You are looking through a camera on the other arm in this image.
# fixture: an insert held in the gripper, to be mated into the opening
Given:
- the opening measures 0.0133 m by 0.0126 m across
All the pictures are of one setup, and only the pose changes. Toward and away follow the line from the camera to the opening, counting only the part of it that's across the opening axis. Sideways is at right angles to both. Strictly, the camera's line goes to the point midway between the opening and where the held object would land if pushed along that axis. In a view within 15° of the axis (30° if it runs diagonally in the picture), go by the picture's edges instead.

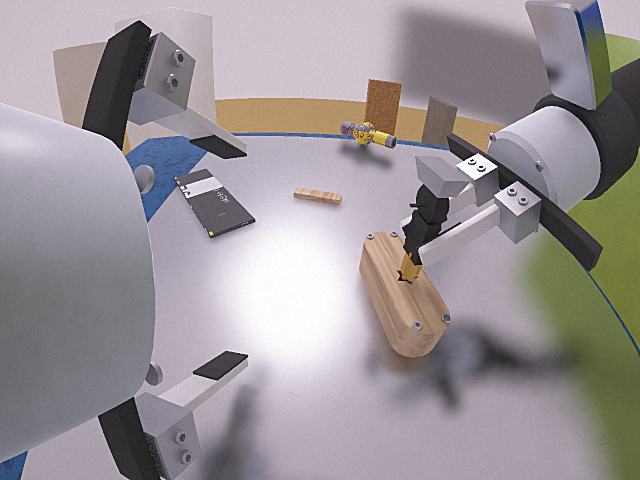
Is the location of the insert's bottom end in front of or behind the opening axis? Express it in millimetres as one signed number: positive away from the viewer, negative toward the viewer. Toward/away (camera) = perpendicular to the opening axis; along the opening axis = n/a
-0.4

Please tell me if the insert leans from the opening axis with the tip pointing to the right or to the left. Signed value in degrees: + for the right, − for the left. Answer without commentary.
0

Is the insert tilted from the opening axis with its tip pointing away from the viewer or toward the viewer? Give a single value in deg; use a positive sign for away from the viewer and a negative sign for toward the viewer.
0

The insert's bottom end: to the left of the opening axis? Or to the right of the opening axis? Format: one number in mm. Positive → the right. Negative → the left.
0.6
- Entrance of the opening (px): (406, 276)

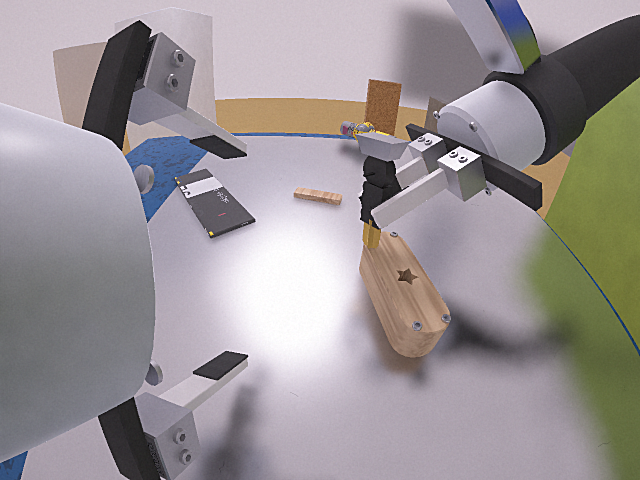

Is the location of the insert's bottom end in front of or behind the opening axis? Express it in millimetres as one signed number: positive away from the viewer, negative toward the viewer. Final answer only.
16.2

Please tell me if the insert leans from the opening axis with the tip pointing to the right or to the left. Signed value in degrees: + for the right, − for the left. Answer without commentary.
4

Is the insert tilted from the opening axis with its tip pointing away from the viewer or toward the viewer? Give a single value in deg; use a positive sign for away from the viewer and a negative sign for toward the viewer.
-5

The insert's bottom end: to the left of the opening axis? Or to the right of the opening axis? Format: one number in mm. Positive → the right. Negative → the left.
-24.2
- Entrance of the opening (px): (406, 276)

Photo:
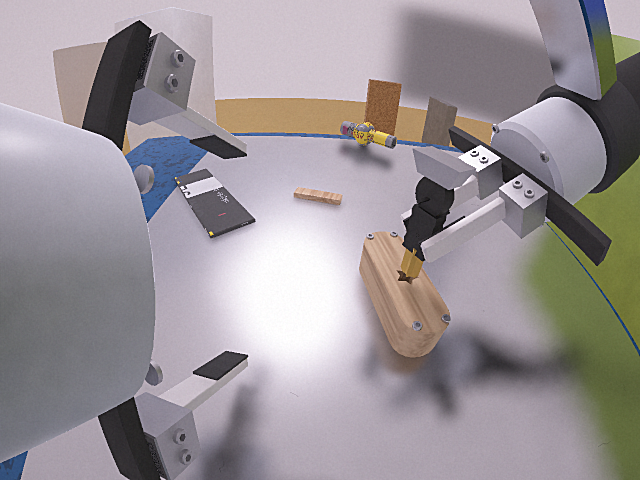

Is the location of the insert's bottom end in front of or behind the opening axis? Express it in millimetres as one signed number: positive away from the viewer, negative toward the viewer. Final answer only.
-3.2

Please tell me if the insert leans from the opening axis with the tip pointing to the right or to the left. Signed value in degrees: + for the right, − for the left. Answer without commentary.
0

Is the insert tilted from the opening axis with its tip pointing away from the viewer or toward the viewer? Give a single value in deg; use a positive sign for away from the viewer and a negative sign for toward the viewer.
-1
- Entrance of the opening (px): (406, 276)

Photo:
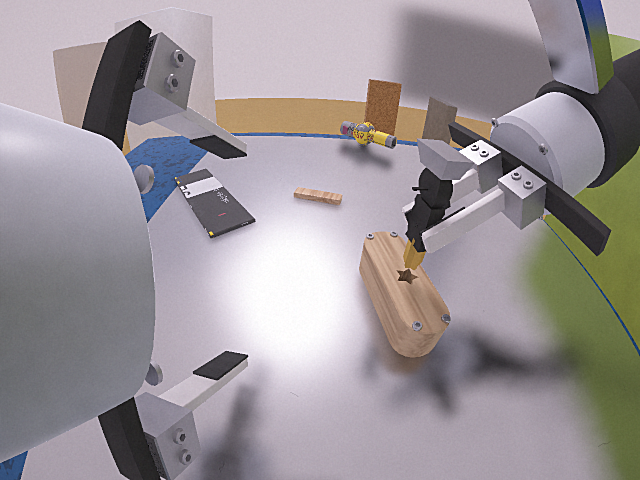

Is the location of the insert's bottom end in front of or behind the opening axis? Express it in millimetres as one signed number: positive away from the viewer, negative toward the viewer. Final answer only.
0.0

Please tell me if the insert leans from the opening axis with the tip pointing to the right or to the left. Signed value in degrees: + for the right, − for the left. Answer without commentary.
0

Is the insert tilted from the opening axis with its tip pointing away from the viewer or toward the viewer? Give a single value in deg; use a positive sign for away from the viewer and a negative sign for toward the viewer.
0

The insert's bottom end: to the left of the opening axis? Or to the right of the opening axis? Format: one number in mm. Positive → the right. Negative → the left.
0.0
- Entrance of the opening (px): (406, 276)

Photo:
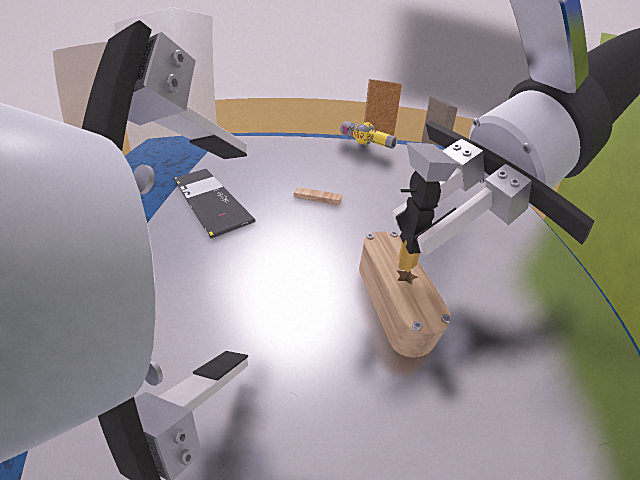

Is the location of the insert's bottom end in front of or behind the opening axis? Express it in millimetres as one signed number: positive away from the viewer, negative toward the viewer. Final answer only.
0.4

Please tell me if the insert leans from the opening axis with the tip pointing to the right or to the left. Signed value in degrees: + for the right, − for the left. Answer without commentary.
3

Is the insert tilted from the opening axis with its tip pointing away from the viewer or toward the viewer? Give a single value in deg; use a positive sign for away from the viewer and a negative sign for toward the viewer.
-1

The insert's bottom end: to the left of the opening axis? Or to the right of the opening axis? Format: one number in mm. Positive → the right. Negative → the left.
-2.2
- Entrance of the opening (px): (406, 276)

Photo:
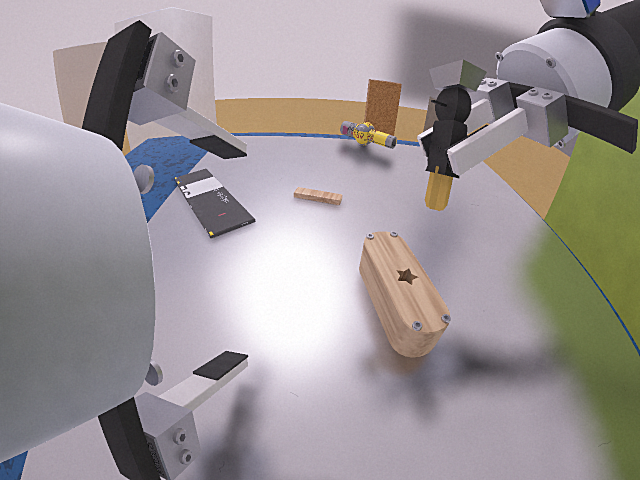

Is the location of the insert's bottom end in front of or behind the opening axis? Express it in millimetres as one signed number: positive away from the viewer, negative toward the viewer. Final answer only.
-3.2

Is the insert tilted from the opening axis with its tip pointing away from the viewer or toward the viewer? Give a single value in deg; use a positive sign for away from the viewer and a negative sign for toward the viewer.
-20

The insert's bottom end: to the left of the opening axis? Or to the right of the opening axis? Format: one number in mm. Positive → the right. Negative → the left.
2.6
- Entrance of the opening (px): (406, 276)

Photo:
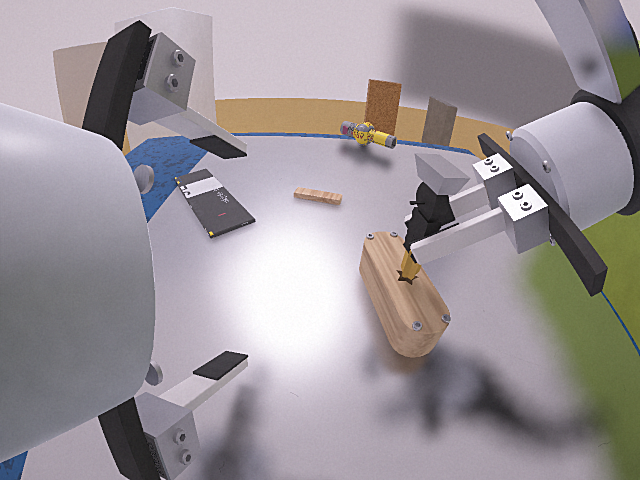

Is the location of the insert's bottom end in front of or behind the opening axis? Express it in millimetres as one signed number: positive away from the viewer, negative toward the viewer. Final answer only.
0.2

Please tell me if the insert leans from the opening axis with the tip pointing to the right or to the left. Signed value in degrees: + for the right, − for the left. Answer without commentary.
0

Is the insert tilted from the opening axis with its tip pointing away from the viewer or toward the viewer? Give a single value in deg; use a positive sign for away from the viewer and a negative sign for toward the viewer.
0

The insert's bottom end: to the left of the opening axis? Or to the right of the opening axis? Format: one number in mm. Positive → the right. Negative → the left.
0.3
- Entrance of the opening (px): (406, 276)

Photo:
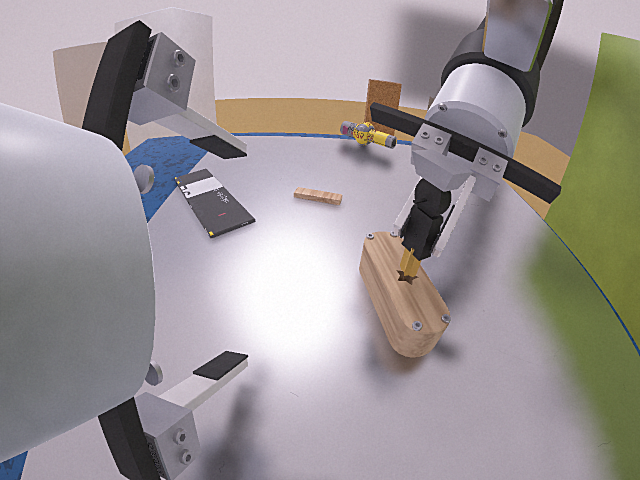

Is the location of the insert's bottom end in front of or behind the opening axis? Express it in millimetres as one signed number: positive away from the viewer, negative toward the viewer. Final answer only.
0.0

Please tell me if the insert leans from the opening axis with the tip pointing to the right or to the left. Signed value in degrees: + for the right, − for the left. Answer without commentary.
0

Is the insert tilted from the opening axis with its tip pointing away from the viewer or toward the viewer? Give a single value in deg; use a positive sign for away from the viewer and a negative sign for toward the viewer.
-1

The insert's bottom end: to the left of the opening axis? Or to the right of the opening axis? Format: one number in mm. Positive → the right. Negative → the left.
0.0
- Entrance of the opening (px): (406, 276)
